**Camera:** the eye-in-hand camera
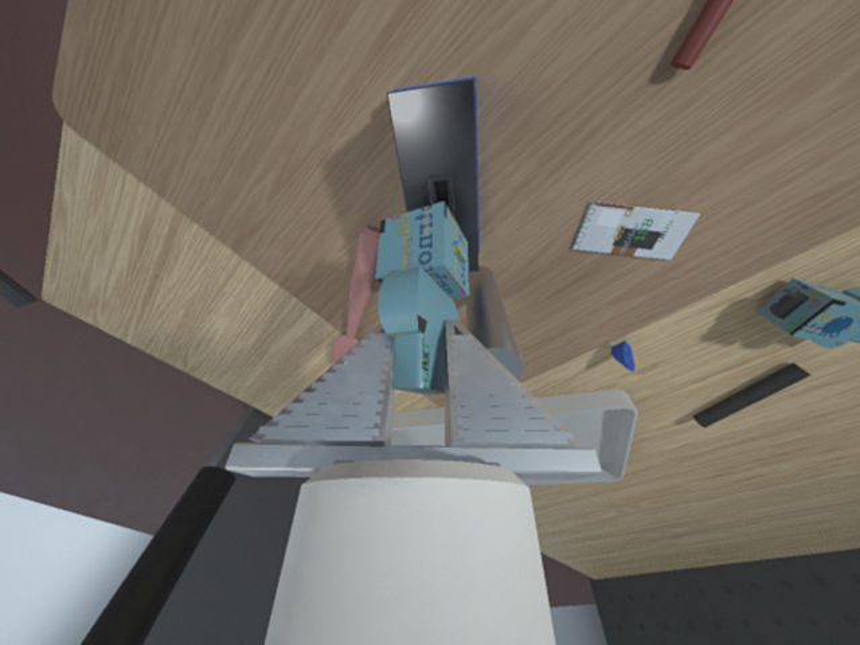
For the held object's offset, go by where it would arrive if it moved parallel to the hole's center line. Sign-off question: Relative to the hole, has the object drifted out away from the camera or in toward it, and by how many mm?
Out away from the camera, 3.3 mm
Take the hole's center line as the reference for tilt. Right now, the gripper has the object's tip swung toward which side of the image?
Left
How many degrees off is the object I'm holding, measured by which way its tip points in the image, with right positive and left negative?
-8.9°
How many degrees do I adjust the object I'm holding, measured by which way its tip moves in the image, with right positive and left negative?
8.9°
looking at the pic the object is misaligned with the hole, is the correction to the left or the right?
to the right
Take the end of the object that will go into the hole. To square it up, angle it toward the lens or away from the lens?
Away from the lens
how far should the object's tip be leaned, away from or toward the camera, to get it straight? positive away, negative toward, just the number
+33.0°
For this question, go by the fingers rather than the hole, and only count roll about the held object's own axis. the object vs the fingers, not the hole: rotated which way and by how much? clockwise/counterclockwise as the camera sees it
counterclockwise, 26.7°
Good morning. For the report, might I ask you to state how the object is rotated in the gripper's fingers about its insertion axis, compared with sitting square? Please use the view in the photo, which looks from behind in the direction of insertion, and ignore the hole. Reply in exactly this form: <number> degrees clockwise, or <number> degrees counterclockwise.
26.7 degrees counterclockwise
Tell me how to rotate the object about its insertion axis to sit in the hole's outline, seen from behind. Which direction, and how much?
Clockwise, 16.0 degrees
